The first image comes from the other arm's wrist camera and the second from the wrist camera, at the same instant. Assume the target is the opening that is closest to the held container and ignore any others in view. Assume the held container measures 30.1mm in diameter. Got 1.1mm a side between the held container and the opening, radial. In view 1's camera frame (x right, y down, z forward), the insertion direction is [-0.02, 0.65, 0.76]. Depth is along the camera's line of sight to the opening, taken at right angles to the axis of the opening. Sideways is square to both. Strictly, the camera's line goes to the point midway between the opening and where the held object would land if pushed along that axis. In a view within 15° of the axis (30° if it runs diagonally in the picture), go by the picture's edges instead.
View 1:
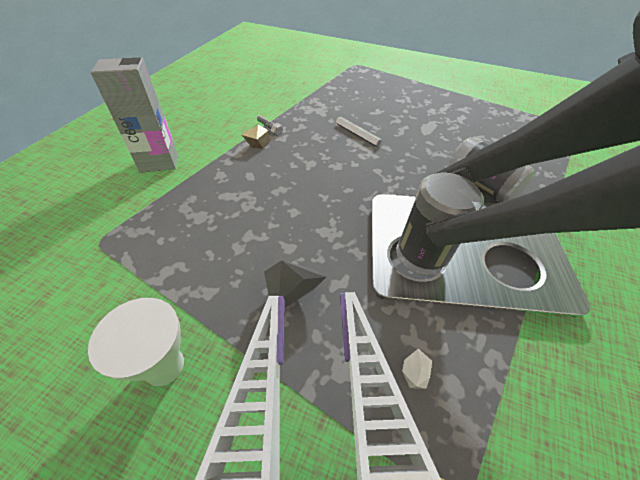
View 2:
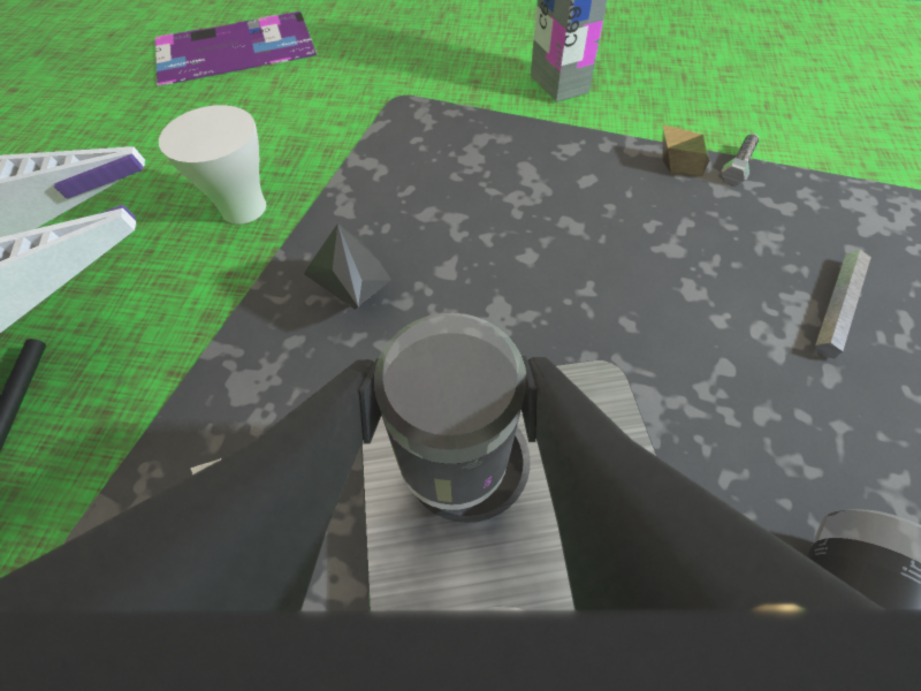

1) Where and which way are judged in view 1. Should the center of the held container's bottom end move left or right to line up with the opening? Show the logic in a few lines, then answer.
Lower end at (421, 256), opening at (416, 256)
Gap along the axis ≈ 5.5 mm
Pushed straight in, it lands at (418, 262)
Its miss has a component of 4.0 px right
Scale that way ≈ 1.73 px/mm
Offset = 4.0 / 1.73 = 2.3 mm
So: Left

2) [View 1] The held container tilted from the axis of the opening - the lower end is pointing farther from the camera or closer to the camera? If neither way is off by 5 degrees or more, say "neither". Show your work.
If it were straight, the held container would be seen about 41° from end-on
It's seen about 43° from end-on
Its top leans 43 - 41 = 2° farther from the camera, so its lower end points closer to the camera
So: neither

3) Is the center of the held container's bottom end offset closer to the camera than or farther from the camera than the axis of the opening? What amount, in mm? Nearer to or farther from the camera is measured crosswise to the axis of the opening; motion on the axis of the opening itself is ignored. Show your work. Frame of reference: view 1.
View 1: lower end at (421, 256), opening at (416, 256)
View 2: lower end at (453, 456), opening at (467, 458)
Let g be the gap along the axis, d the offset away from view 1's camera, and s the offset to the right in view 1
s ≈ 2.3 mm
In view 1 it looks 0.9 mm out along the axis: 0.65 g + 0.76 d - 0.01 s = 0.9
In view 2 it looks -4.0 mm across the axis (right is positive): 0.97 d - 0.24 s = -4.0
Solving: g = 5.6 mm, d = -3.6 mm
So: 3.6 mm closer
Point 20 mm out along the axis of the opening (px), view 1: (425, 234)
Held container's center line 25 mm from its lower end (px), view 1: (435, 227)
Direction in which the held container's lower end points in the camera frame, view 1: [-0.07, 0.65, 0.75]
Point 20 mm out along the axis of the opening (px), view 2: (466, 430)
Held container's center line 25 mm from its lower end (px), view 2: (451, 422)
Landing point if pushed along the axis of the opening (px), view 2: (453, 463)

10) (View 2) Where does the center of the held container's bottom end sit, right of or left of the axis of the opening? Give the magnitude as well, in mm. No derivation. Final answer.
4.0 mm left
